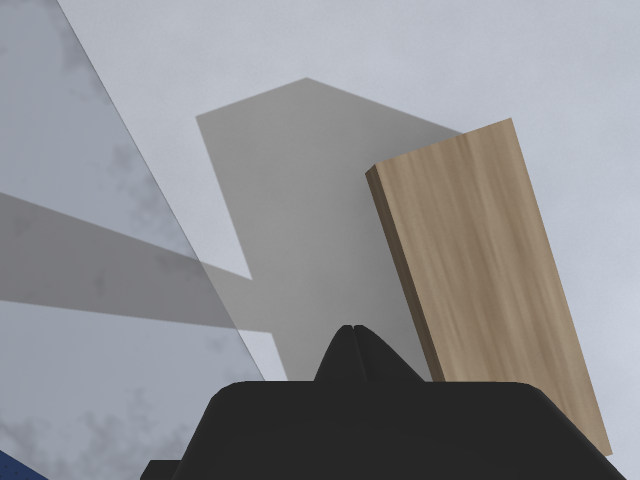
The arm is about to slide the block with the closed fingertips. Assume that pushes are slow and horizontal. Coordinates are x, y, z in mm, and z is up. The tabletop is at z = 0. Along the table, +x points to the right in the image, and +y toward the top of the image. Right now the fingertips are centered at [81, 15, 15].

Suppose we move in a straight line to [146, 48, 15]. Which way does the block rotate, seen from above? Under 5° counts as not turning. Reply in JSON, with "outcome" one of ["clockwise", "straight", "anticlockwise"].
{"outcome": "clockwise"}
